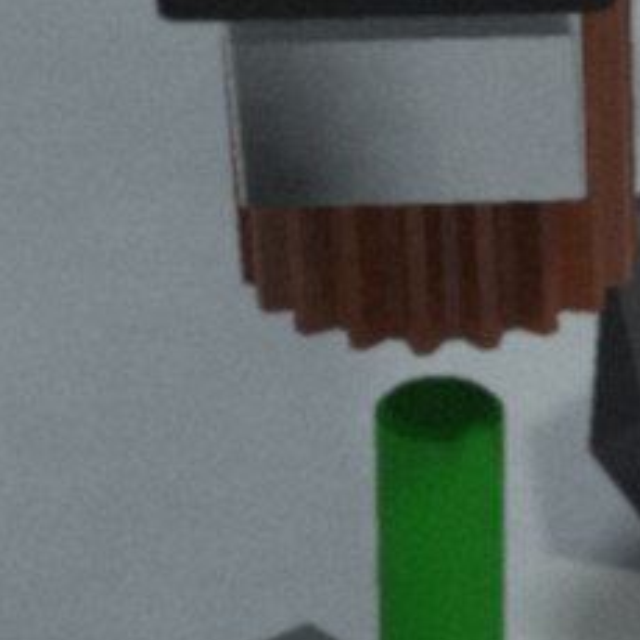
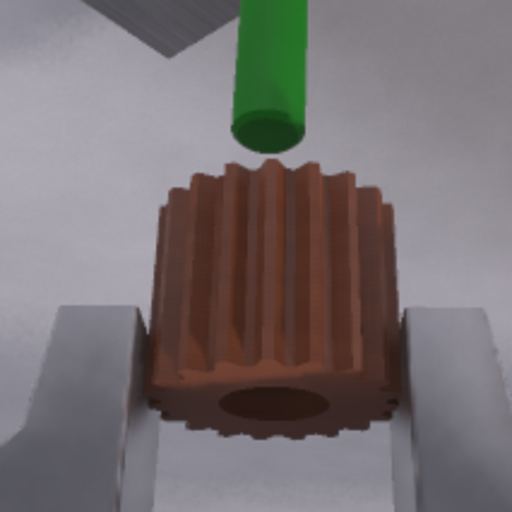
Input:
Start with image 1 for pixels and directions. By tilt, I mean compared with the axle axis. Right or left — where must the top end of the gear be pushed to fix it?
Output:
It must be pushed to the right.
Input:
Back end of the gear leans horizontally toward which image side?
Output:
Left
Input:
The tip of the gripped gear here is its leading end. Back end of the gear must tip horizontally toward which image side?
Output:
Right
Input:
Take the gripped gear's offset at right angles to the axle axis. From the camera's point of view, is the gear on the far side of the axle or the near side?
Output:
The near side
